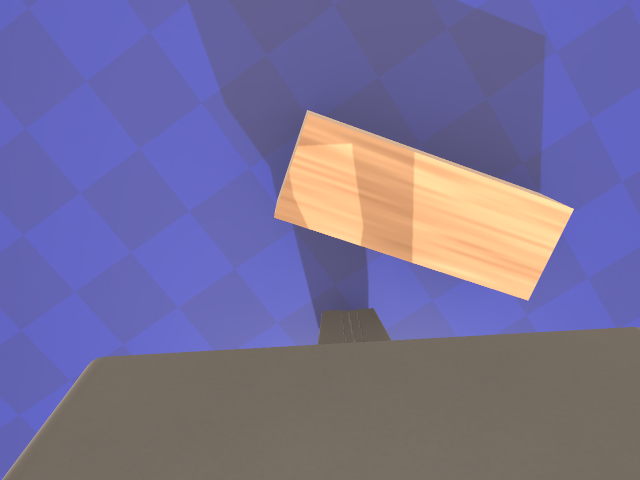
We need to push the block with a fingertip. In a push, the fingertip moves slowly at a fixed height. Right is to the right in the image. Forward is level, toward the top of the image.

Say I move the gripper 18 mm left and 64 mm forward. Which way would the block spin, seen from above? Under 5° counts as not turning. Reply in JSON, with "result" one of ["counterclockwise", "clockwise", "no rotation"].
{"result": "clockwise"}

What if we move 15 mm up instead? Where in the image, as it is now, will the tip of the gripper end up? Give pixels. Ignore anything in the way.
(354, 362)
